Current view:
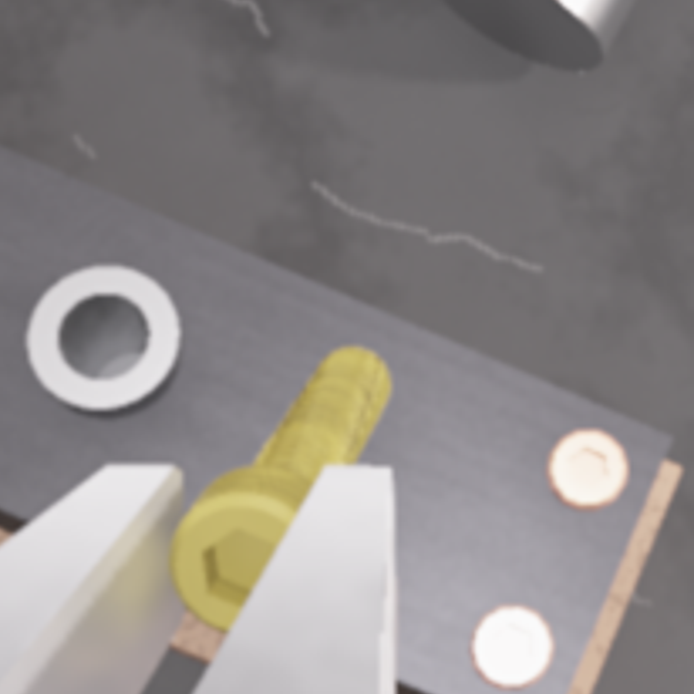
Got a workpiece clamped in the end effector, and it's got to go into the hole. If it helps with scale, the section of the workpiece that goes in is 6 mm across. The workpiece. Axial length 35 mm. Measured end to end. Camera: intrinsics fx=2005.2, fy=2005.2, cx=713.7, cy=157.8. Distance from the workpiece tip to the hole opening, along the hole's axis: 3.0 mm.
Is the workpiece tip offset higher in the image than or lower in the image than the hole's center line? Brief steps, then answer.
Tip at [353, 382], hole at [103, 336]
Gap along the axis ≈ 3.0 mm
Pushed straight in, it lands at [354, 390]
Its miss has a component of 45.7 px down in the image
Scale that way ≈ 12.6 px/mm
Offset = 45.7 / 12.6 = 3.6 mm
Final answer: lower

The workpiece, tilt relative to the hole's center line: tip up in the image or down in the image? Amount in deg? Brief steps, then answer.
Tip at [353, 382]
30 mm back along its center line: [263, 535]
If it were straight, that would be at [347, 281]
The difference has a component of 242.3 px down in the image
At about 15.78 px/mm, that's 242.3 / 15.78 = 15.4 mm
Its top leans asin(15.4 / 30) = 31° that way, so its tip points up in the image
Final answer: 31° up

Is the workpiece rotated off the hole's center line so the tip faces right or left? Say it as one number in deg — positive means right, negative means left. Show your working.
Tip at [353, 382]
30 mm back along its center line: [263, 535]
If it were straight, that would be at [347, 281]
The difference has a component of 70.2 px left
At about 16.24 px/mm, that's 70.2 / 16.24 = 4.3 mm
Its top leans asin(4.3 / 30) = 8° that way, so its tip points right
Final answer: 8
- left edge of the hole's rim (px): [56, 334]
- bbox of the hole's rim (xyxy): [56, 292, 150, 381]
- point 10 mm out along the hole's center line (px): [86, 304]
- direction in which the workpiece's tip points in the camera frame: [0.01, -0.21, 0.98]
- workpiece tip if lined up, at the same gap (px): [98, 327]
